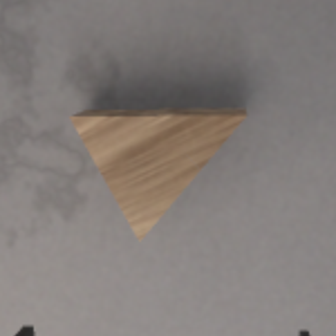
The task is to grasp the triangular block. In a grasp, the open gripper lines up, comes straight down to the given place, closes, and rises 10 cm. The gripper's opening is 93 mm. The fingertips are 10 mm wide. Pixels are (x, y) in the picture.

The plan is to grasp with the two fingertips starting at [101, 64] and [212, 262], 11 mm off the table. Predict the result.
It's held firmly, and lifts cleanly.
